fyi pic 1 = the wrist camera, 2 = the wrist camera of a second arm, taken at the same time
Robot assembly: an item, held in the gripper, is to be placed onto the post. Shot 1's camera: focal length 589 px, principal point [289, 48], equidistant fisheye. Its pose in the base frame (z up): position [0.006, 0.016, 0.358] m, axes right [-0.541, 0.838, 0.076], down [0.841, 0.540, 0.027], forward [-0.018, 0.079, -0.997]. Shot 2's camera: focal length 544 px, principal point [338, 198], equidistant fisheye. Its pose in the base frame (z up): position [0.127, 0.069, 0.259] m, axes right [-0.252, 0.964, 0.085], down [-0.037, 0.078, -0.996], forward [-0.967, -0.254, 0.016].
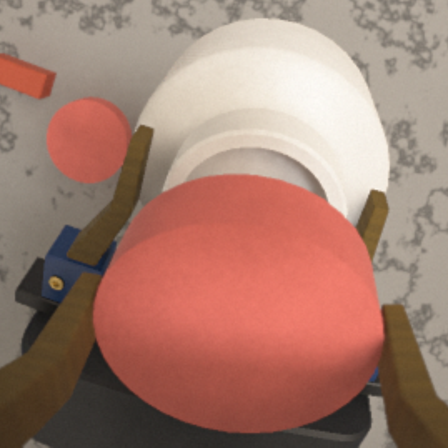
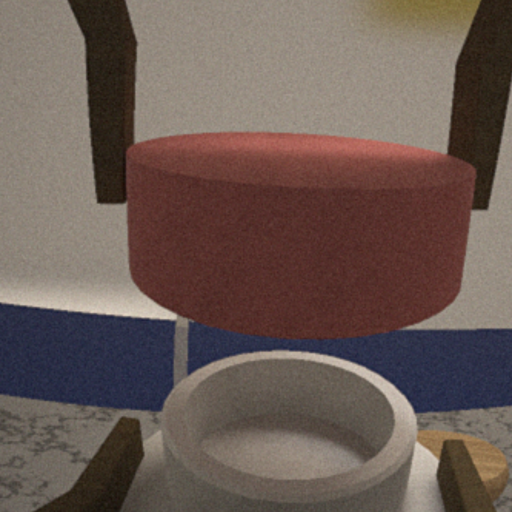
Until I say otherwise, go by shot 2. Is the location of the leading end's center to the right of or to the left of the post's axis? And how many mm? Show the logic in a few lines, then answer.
Leading end at [295, 263], post at [289, 409]
Gap along the axis ≈ 27.3 mm
Pushed straight on, it lands at [289, 409]
Its miss has a component of 0.0 px to the right
Scale that way ≈ 5.77 px/mm
Offset = 0.0 / 5.77 = 0.0 mm
Answer: 0.0 mm
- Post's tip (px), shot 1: [252, 217]
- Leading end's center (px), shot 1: [243, 286]
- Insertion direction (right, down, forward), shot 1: [0.01, -0.25, 0.97]
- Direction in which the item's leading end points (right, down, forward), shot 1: [0.01, -0.25, 0.97]
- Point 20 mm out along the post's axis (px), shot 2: [293, 306]
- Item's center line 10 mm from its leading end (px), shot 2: [299, 200]
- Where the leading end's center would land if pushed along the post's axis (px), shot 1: [252, 217]
